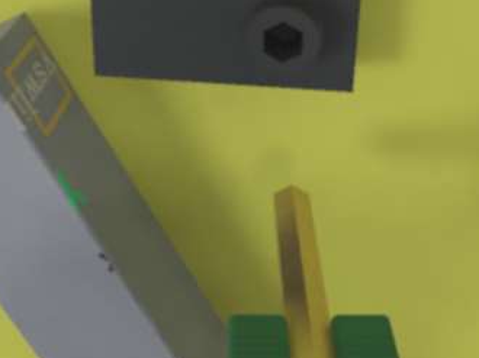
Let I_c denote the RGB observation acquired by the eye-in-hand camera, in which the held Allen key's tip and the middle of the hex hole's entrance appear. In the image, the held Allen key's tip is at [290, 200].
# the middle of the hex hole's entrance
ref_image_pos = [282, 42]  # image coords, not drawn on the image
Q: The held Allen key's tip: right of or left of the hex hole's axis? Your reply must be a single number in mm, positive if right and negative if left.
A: 4.4

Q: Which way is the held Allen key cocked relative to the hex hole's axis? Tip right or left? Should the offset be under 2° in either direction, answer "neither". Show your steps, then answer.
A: Tip at [290, 200]
30 mm back along its center line: [304, 306]
If it were straight, that would be at [282, 305]
The difference has a component of 21.6 px right
At about 6.07 px/mm, that's 21.6 / 6.07 = 3.6 mm
Its back end leans asin(3.6 / 30) = 7° that way, so its tip points left
Answer: left

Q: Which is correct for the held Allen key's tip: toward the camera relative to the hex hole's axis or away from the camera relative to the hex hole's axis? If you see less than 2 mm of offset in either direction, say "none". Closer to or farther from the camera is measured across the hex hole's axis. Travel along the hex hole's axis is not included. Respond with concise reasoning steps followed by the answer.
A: Tip at [290, 200], hex hole at [282, 42]
Gap along the axis ≈ 2.6 mm
Pushed straight in, it lands at [291, 193]
Its miss has a component of 148.7 px away from the camera
Scale that way ≈ 4.5 px/mm
Offset = 148.7 / 4.5 = 33.0 mm
Answer: away

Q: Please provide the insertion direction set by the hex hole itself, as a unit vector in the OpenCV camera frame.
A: [0.12, -0.39, 0.91]

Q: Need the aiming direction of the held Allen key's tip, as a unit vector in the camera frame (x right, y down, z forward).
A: [0.00, -0.39, 0.92]
